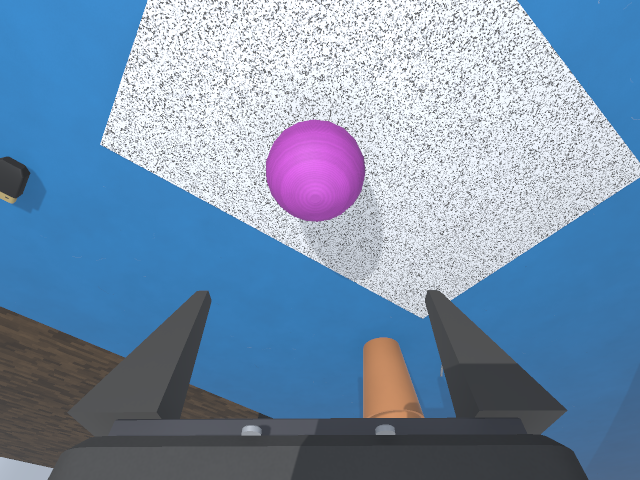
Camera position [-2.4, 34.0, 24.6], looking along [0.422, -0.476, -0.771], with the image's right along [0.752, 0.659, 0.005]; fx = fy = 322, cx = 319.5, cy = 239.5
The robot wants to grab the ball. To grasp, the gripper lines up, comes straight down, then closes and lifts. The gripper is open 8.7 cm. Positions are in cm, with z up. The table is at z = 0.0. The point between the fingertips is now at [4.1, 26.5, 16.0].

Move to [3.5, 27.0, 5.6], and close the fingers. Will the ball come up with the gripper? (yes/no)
no

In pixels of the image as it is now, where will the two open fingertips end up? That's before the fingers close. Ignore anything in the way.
[247, 160] and [384, 160]

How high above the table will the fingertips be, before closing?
5.6 cm
